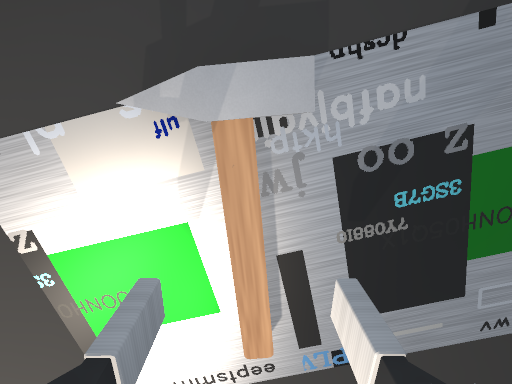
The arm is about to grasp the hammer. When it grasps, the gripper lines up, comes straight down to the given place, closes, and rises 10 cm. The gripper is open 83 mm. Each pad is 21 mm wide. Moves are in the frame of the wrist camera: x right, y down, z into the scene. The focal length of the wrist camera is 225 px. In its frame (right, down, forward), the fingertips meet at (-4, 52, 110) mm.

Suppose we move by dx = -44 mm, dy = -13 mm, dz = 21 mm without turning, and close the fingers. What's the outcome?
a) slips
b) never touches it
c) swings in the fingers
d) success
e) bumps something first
e
